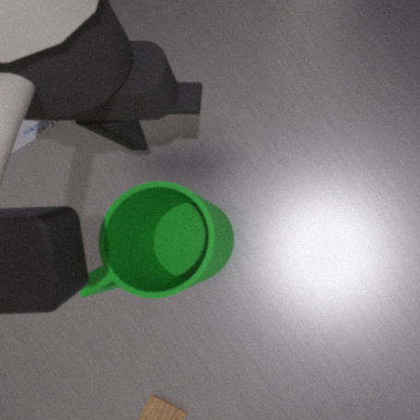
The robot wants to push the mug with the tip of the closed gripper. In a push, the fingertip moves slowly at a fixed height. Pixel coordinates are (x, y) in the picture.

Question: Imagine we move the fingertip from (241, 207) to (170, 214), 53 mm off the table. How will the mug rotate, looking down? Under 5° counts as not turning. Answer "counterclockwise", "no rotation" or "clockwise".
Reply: counterclockwise

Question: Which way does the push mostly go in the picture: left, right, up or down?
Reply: left
